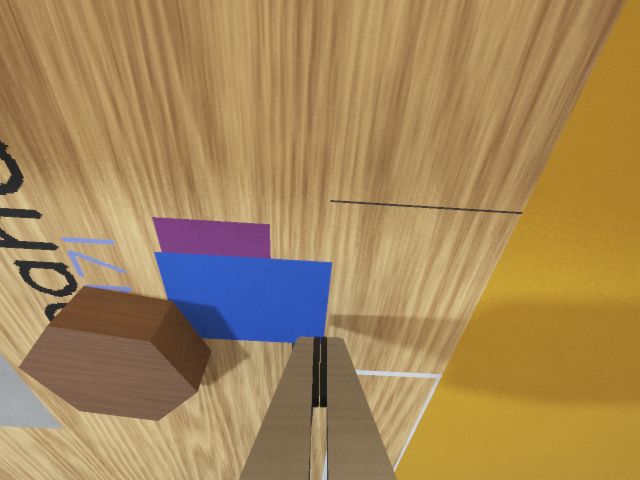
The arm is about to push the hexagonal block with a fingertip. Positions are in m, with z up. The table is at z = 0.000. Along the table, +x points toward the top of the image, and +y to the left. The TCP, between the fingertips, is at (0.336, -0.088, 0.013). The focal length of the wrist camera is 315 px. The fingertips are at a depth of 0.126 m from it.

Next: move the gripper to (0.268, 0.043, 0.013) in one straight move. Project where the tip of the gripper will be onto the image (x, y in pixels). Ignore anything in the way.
(70, 421)

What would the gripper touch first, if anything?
The hexagonal block

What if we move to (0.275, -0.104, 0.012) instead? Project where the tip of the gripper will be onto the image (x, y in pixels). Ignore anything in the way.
(351, 416)

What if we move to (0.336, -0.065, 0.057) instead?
(239, 470)

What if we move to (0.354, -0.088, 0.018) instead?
(320, 321)
